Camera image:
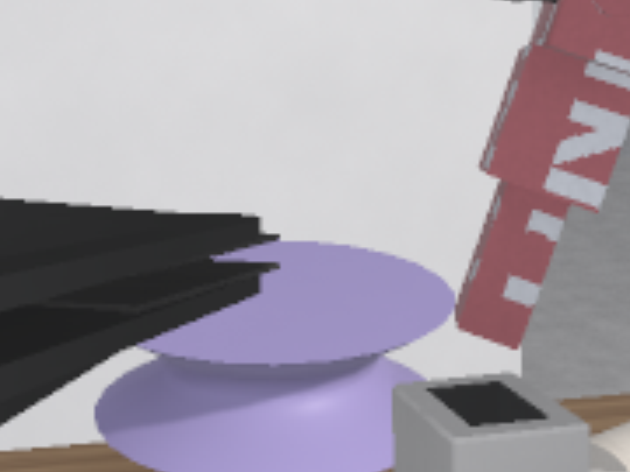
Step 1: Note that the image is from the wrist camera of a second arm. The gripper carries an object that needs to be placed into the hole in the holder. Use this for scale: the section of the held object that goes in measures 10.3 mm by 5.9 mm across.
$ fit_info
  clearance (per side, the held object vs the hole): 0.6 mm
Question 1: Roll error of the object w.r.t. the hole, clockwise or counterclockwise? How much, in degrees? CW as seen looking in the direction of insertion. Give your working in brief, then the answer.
Across its tip, its midline runs from [455, 321] to [512, 341]
Matched to the hole, that would run from [457, 323] to [510, 339]
So it's rolled about 20° clockwise
So: Clockwise, 20°

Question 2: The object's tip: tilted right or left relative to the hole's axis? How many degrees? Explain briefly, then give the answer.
Tip at [484, 331]
30 mm back along its center line: [588, 34]
If it were straight, that would be at [478, 17]
The difference has a component of 111.3 px right
At about 10.8 px/mm, that's 111.3 / 10.8 = 10.3 mm
Its back end leans asin(10.3 / 30) = 20° that way, so its tip points left
So: Left, 20°

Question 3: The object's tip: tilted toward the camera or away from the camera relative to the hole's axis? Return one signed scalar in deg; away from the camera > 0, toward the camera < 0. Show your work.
If it were straight, the object would be seen about 75° from end-on
It's seen about 82° from end-on
Its back end leans 82 - 75 = 7° away from the camera, so its tip points toward the camera
So: -7

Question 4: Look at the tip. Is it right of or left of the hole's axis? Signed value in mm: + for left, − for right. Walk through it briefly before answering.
Tip at [484, 331], hole at [485, 402]
Gap along the axis ≈ 6.0 mm
Pushed straight in, it lands at [485, 392]
Its miss has a component of 0.4 px left
Scale that way ≈ 10.69 px/mm
Offset = 0.4 / 10.69 = 0.0 mm
So: 0.0

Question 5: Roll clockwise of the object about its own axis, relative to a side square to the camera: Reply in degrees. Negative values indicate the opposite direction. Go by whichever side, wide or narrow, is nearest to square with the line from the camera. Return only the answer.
-6

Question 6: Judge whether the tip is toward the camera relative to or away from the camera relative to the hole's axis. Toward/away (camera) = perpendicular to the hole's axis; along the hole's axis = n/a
Away

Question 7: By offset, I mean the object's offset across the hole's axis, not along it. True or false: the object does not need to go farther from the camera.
True

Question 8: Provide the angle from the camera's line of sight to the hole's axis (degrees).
72°
